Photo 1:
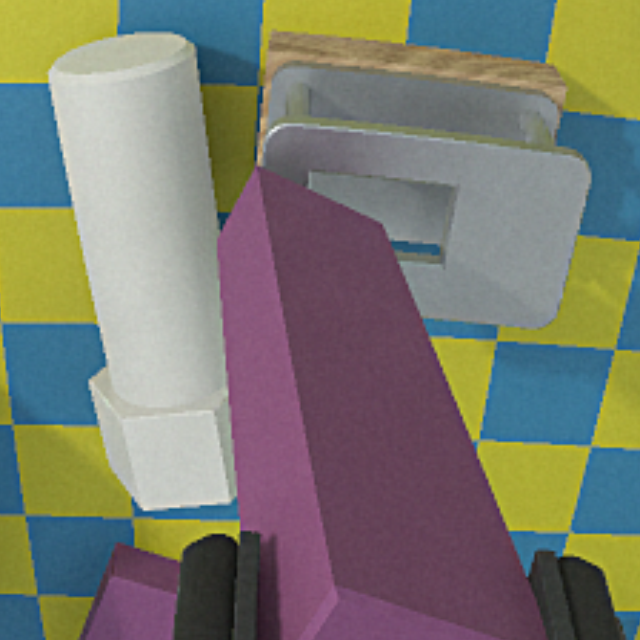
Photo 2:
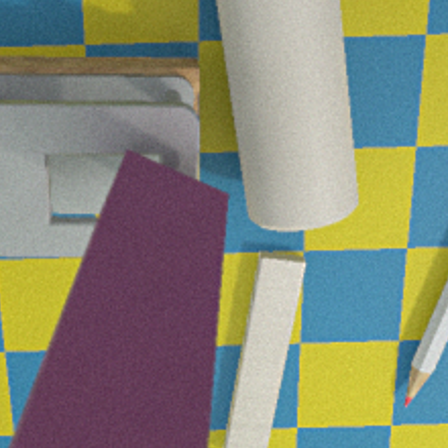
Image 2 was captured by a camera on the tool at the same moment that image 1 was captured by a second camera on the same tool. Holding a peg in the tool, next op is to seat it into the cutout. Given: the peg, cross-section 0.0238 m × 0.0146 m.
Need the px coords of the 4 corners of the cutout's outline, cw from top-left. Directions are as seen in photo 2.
[47, 155], [159, 156], [158, 223], [50, 222]
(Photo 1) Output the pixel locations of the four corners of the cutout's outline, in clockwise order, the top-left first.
[312, 173], [455, 188], [441, 266], [303, 253]
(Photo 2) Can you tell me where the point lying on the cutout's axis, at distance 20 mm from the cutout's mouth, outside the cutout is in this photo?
[99, 219]
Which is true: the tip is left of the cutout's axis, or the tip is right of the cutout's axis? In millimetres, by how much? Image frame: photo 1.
left, 13.5 mm
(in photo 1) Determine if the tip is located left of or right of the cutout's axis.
left
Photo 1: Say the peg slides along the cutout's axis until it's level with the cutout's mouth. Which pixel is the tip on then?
[299, 213]
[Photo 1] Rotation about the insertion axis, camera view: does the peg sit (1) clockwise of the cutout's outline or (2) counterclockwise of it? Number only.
1
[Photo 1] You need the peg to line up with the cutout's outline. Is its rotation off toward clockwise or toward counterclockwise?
It's off toward clockwise.
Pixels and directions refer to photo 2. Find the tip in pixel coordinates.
[165, 199]
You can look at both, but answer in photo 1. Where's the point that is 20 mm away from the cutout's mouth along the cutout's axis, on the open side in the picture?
[384, 273]
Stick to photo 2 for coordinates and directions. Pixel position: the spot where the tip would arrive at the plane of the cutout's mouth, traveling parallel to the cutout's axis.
[164, 190]
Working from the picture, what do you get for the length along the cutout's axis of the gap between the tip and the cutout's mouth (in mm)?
6.4 mm
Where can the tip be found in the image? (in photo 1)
[299, 229]
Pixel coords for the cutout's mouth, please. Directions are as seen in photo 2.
[103, 190]
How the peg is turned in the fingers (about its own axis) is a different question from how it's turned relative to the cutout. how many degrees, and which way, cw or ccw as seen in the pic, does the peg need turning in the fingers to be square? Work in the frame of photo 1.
22.5° ccw
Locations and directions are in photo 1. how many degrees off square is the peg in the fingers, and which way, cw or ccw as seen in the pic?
22.5° cw
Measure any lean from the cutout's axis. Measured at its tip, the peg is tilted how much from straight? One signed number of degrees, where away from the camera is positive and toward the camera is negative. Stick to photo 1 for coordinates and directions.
+3.1°
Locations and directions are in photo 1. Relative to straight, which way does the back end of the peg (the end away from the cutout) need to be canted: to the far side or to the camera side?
Far side
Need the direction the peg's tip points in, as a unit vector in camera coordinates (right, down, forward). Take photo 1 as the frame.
[-0.20, -0.63, 0.75]
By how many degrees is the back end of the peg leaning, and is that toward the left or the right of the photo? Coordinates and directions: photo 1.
6.2°, toward the right.
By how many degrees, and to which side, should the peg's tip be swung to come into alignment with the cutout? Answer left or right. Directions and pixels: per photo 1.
6.2 degrees, right
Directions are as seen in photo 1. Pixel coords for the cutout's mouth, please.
[378, 220]
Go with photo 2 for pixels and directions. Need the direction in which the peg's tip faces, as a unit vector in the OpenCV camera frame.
[0.09, -0.48, 0.87]
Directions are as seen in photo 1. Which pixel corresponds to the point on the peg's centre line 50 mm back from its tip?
[334, 374]
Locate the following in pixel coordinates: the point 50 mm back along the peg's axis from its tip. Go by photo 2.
[139, 307]
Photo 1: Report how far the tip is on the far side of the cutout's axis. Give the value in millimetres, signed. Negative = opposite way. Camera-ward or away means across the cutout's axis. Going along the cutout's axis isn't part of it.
-2.0
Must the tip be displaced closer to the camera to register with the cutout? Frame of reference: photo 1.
no
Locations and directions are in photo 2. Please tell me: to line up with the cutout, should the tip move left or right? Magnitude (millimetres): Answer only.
left, 13.6 mm
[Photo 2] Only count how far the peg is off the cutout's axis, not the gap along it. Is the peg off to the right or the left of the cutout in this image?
The right
